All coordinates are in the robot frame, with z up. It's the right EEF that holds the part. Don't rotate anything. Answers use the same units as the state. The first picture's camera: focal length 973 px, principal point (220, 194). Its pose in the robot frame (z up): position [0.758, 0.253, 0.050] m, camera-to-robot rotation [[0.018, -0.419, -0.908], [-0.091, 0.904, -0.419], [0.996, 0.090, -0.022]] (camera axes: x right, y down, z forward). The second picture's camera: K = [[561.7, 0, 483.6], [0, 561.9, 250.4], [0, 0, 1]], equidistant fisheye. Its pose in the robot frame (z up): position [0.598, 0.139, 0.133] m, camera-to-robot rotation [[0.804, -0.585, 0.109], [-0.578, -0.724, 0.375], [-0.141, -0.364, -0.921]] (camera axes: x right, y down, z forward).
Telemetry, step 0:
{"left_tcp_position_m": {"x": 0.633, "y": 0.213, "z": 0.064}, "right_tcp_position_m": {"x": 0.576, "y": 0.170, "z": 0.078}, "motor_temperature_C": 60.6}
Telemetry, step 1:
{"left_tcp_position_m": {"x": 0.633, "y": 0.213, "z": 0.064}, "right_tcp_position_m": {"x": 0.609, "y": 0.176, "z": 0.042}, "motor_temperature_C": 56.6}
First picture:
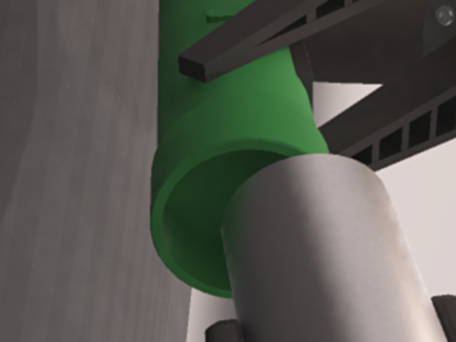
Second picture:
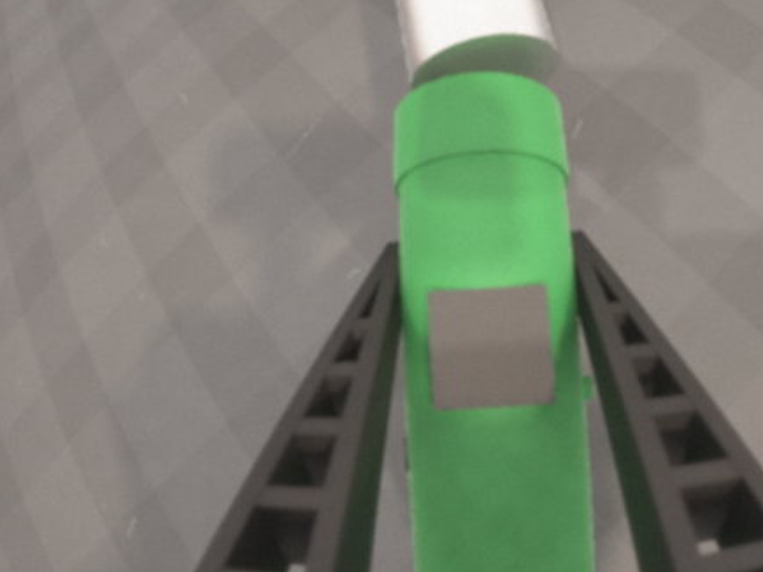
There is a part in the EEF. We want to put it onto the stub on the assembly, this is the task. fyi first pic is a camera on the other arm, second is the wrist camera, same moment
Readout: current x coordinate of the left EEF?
0.633
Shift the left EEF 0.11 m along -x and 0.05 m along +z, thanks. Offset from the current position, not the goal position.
{"x": -0.110, "y": 0.000, "z": 0.050}
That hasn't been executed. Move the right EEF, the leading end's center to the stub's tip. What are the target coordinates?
{"x": 0.613, "y": 0.176, "z": 0.051}
